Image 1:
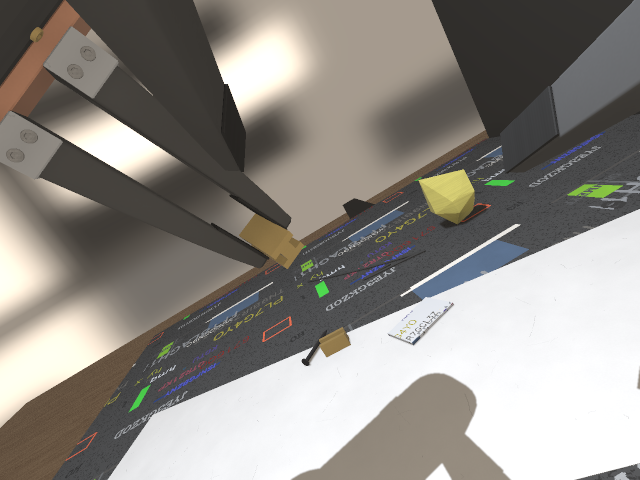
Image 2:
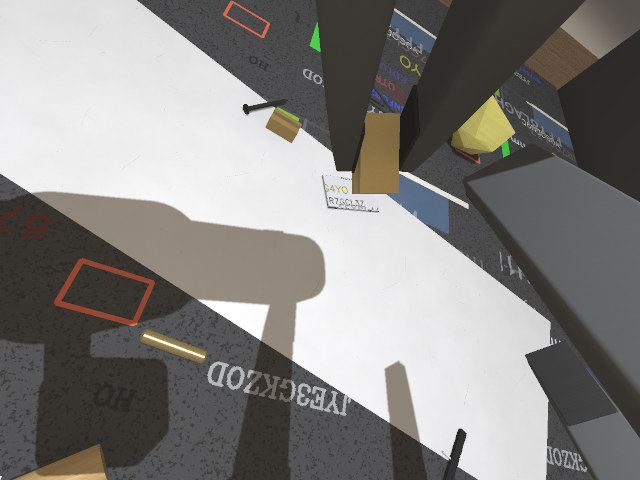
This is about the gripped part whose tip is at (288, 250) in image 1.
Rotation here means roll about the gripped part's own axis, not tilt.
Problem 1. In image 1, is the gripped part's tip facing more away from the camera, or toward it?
Toward
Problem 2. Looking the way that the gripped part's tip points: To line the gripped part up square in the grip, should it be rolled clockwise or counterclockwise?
Clockwise
